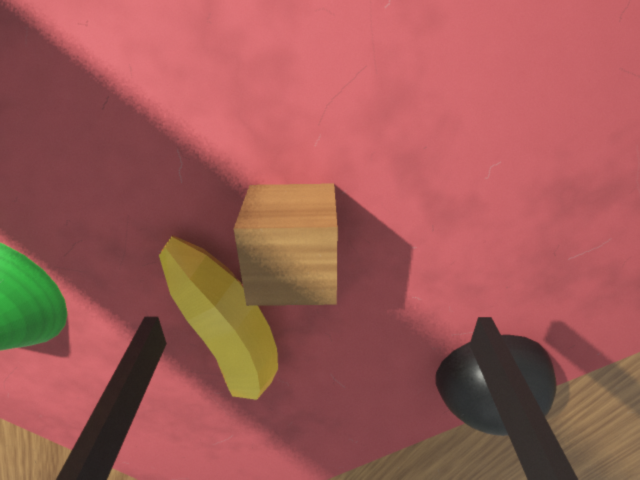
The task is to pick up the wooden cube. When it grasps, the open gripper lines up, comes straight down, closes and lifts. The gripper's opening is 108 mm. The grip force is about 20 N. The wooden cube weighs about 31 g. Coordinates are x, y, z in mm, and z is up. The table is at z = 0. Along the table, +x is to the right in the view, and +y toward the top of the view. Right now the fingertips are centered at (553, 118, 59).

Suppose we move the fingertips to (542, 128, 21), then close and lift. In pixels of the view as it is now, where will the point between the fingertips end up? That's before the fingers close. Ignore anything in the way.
(292, 243)

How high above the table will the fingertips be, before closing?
21 mm

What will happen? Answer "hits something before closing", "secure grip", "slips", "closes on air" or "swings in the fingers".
secure grip
